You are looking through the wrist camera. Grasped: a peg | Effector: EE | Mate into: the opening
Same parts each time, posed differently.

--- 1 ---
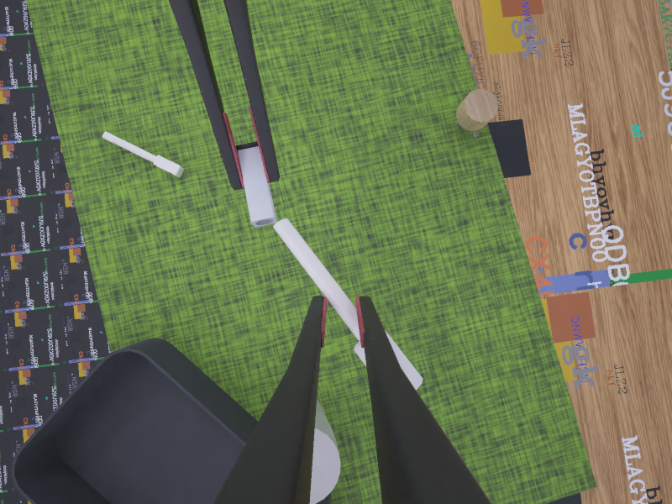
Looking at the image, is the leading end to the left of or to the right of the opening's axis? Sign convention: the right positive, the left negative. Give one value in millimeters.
7
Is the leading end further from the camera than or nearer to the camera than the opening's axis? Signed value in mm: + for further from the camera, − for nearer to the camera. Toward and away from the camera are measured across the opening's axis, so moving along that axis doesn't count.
-8
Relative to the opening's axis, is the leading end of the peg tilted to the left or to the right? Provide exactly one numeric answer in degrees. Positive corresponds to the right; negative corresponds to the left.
-24
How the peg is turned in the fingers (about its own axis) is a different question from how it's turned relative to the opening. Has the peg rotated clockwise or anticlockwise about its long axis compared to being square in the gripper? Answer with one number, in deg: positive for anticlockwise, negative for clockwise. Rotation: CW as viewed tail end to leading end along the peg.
-31
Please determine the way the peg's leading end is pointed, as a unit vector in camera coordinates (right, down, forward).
[-0.61, -0.78, 0.17]

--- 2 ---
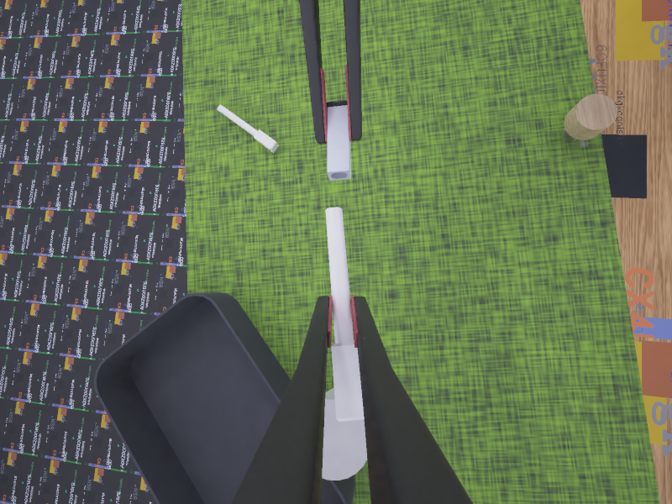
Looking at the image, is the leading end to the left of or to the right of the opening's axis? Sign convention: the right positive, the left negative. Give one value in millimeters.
-3
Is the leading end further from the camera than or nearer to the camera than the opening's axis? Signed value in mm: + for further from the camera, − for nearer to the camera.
-1
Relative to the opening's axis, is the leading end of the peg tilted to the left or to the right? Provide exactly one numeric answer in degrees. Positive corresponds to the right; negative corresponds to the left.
-4
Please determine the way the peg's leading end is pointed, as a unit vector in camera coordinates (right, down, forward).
[-0.07, -0.93, 0.37]

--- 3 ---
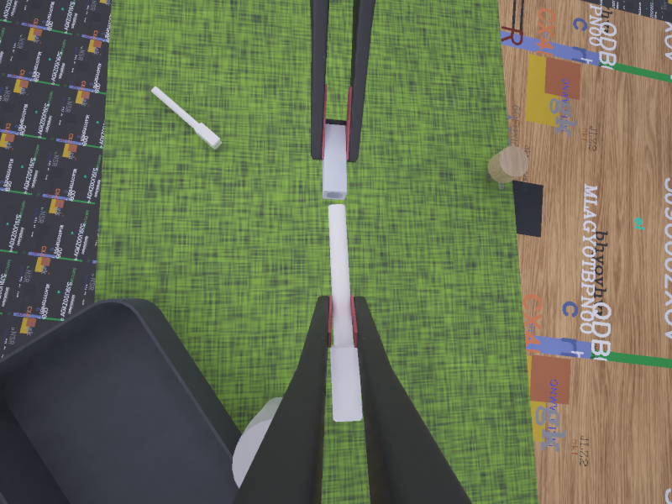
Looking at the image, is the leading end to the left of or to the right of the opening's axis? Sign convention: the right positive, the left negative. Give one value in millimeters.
1
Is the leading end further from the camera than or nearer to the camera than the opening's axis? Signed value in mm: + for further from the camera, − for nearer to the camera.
-5
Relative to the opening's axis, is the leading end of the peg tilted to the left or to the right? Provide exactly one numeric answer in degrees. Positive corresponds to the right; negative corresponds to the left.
-2
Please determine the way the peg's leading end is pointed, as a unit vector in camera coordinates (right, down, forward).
[-0.05, -0.96, 0.29]

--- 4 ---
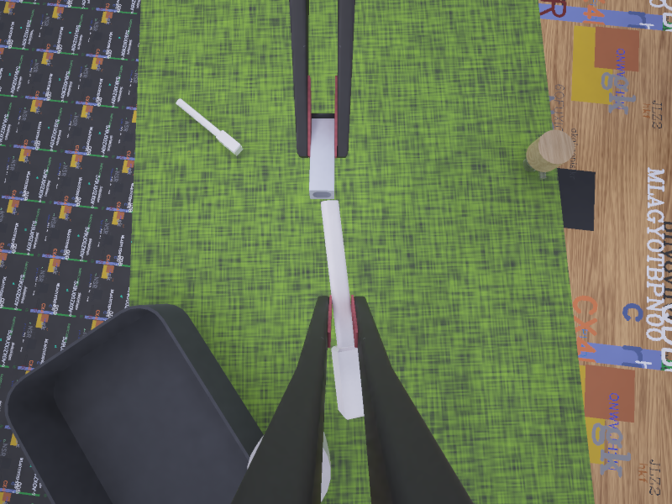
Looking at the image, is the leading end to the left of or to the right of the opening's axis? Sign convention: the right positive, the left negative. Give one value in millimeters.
3
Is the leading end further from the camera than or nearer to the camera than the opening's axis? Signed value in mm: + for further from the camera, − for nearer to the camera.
-2
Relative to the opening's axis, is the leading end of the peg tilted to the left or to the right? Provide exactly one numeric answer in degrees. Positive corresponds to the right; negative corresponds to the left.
-8
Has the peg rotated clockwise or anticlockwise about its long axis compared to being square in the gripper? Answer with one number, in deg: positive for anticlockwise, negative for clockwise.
-15
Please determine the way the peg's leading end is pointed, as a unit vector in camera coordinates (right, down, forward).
[-0.12, -0.99, 0.10]

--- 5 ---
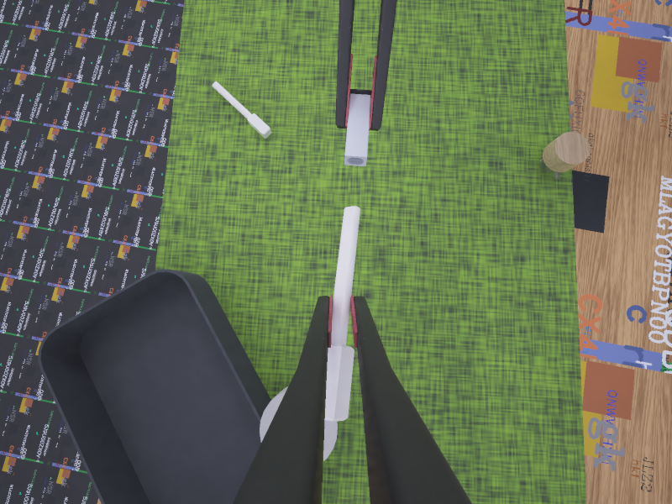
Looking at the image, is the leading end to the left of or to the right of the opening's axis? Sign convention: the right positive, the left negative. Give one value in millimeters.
0
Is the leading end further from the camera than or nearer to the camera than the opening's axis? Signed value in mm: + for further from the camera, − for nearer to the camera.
-2
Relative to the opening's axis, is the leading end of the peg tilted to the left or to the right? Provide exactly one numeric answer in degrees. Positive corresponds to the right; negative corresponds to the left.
2
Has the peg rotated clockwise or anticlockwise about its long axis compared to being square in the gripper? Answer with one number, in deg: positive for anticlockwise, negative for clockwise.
29
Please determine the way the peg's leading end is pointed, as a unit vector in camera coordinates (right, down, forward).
[0.12, -0.93, 0.34]

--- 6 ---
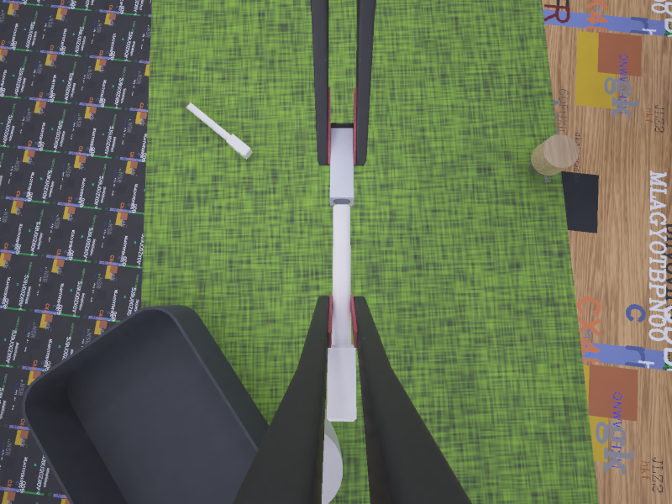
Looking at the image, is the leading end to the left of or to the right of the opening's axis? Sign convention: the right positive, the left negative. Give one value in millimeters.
0
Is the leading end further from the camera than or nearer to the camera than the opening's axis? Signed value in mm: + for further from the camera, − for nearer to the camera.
0
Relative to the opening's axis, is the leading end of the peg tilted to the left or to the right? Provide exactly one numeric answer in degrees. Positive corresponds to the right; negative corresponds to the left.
0
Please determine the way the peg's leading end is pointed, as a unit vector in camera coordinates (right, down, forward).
[0.01, -0.95, 0.30]

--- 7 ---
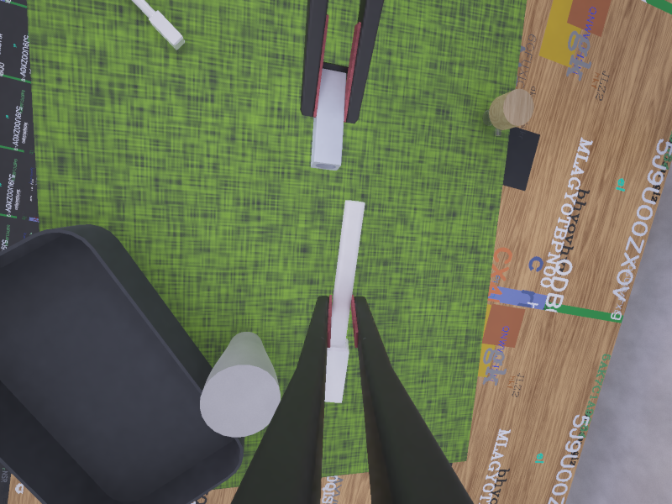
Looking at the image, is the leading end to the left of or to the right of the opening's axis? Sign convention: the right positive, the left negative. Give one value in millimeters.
12
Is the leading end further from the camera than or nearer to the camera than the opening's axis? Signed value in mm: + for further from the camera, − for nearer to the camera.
-3
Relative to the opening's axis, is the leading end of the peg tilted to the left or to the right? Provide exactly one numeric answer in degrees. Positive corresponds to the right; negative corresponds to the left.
4
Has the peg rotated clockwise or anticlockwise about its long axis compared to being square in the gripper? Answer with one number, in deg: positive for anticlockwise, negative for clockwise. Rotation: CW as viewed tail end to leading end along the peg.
-1
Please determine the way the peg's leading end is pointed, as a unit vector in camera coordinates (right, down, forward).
[0.12, -0.96, -0.27]

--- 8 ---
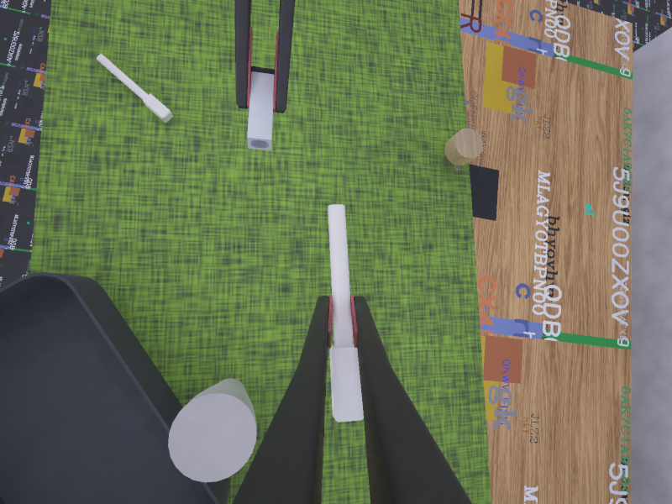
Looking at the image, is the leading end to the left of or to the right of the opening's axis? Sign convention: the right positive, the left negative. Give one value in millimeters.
33
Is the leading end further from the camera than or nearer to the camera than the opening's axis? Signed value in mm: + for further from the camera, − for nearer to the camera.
4
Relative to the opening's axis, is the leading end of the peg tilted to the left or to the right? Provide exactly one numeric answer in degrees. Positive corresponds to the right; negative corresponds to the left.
-2
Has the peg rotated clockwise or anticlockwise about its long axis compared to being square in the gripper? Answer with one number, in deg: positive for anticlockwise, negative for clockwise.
-6
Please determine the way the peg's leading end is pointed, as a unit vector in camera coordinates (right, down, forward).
[-0.05, -0.95, 0.29]
